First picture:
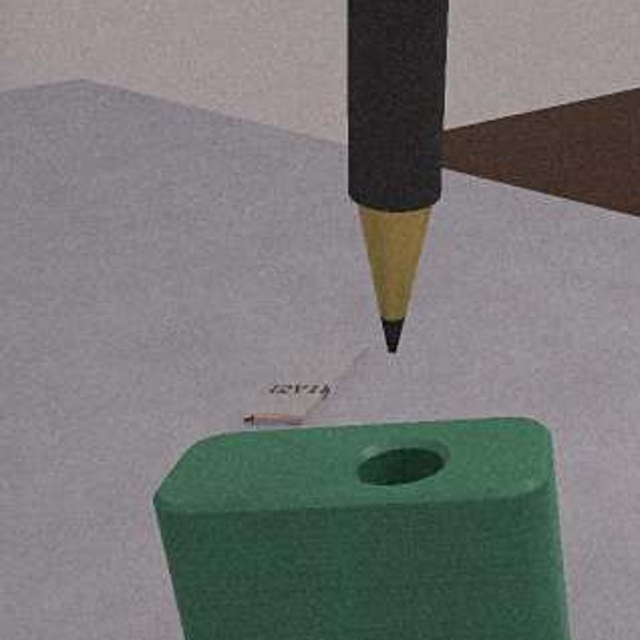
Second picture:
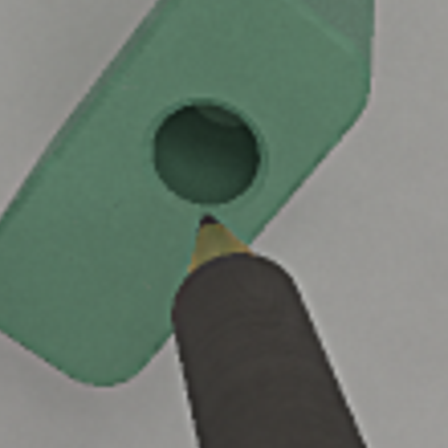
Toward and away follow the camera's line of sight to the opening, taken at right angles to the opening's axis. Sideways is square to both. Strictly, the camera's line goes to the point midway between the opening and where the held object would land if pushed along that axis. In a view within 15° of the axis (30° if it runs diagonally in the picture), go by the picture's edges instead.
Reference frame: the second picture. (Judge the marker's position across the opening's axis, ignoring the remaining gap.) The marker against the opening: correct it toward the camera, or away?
away
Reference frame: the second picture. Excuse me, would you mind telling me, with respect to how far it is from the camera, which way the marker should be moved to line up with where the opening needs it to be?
Farther from the camera
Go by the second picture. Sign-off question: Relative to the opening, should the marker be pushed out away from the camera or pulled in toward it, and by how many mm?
Out away from the camera, 1 mm
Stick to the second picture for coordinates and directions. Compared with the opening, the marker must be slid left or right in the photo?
Left
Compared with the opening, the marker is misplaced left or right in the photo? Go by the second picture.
Right
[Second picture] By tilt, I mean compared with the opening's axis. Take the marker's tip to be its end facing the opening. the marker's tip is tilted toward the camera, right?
no
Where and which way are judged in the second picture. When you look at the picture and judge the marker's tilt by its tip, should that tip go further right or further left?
The tip should go further right.
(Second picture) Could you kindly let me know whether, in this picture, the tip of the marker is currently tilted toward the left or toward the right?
The tip is tilted toward the left.
